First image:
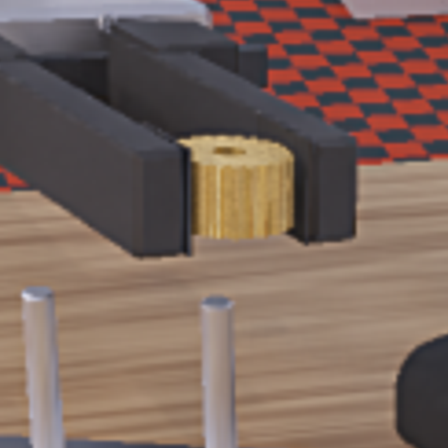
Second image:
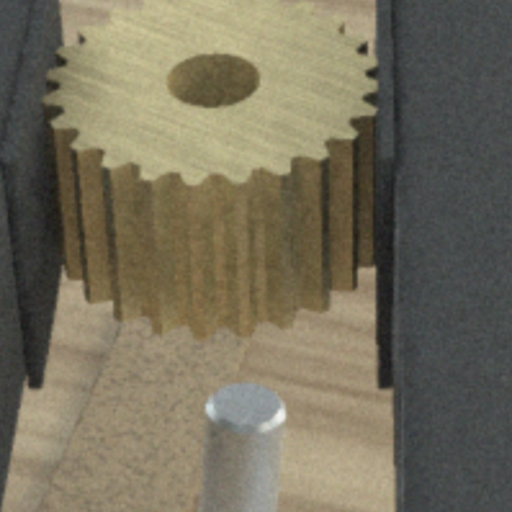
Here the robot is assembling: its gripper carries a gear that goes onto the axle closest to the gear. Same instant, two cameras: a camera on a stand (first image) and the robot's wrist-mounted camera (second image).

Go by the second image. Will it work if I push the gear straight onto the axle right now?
Not yet. Tilt the gear's tail end 5° right and 7° away from the camera, pivoting on its bottom. Move the gear 3 mm right. Then push it straight on.
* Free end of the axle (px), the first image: (216, 301)
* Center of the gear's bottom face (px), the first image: (228, 222)
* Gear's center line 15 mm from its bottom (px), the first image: (229, 152)
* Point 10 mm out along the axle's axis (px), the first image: (215, 258)
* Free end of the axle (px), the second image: (246, 403)
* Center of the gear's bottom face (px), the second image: (220, 230)
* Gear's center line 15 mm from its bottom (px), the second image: (213, 82)
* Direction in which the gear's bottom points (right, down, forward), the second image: [0.00, 0.82, 0.57]
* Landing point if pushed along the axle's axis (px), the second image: (207, 401)
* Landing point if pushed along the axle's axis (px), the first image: (230, 298)
